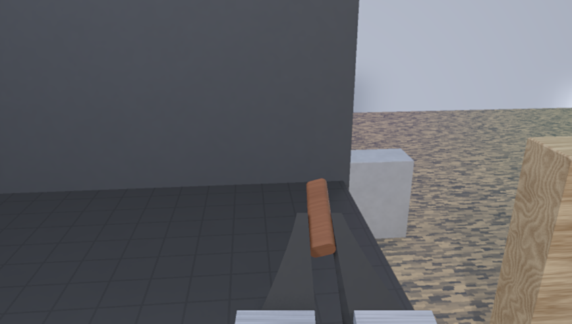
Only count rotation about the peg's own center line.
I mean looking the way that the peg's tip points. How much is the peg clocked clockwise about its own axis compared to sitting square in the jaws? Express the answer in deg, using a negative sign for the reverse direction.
-16.7
